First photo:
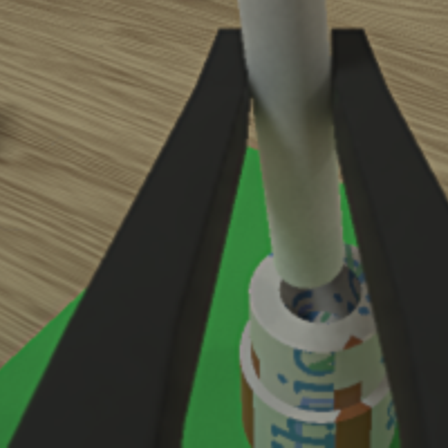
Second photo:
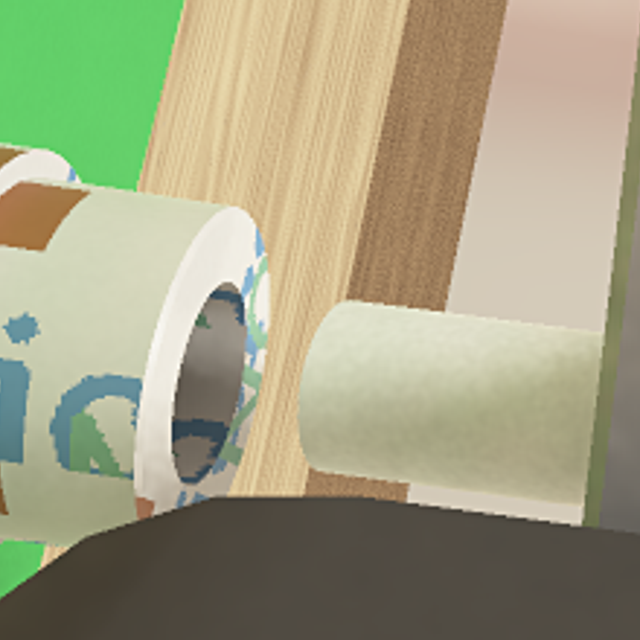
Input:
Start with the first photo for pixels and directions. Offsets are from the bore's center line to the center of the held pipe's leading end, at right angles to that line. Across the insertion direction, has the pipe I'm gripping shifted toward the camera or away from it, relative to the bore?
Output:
It has shifted toward the camera.
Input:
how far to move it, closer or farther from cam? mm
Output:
farther, 2.2 mm
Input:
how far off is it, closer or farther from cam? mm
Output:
closer, 2.2 mm
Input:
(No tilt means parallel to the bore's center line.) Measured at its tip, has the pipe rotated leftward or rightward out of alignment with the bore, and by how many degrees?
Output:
Rightward, 4°
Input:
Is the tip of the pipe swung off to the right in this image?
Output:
Yes.
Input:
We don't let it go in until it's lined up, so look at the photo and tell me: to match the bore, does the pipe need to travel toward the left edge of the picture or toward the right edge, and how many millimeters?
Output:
Toward the right edge, 2.1 mm
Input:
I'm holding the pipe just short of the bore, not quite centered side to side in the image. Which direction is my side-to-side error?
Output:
Leftward.
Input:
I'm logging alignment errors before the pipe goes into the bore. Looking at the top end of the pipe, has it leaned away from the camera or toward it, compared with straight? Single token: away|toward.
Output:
toward
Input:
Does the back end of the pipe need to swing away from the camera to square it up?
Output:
Yes
